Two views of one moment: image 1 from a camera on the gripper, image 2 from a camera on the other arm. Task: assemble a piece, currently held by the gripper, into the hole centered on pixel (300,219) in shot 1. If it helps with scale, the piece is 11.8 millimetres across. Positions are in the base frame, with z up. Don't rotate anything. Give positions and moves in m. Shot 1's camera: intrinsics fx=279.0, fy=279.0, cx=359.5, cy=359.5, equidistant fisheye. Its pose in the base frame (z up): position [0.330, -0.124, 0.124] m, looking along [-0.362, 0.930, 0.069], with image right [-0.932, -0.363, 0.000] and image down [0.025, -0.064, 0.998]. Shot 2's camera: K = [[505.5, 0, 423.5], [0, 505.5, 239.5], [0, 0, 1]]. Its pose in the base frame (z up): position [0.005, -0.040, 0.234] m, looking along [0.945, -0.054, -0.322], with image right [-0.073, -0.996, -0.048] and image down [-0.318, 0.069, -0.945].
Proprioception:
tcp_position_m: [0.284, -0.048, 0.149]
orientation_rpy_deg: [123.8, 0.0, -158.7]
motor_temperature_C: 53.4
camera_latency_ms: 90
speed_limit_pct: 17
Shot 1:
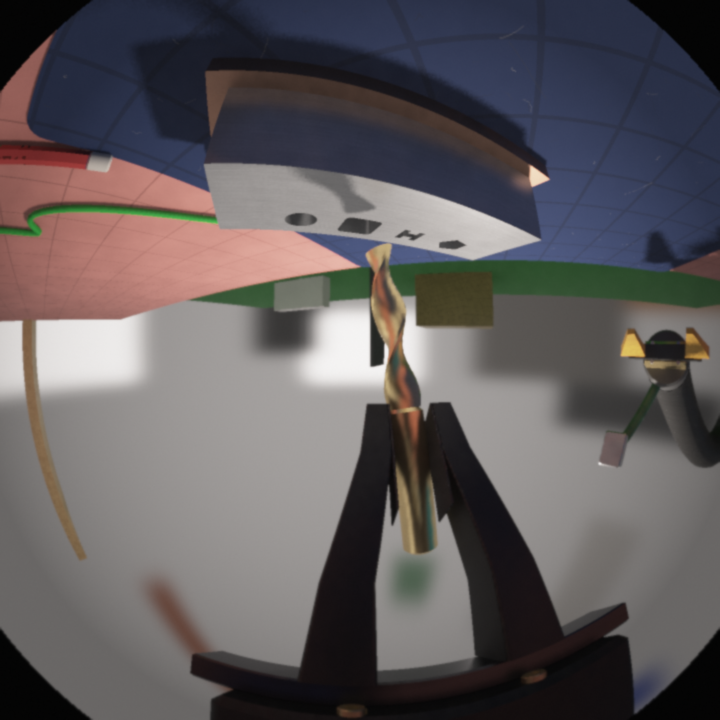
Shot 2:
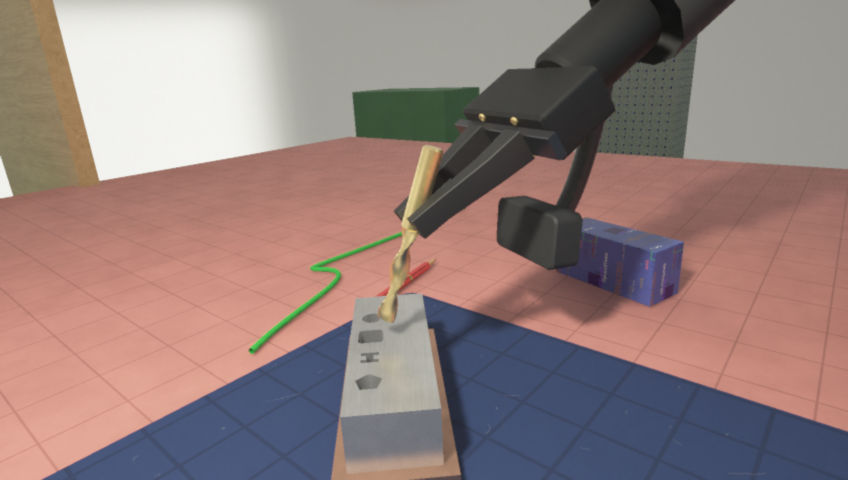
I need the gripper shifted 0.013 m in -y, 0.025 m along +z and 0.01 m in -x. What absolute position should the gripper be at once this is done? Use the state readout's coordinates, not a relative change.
[0.274, -0.061, 0.174]

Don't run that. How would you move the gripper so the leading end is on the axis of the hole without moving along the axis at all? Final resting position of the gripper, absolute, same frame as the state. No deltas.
[0.313, -0.038, 0.149]
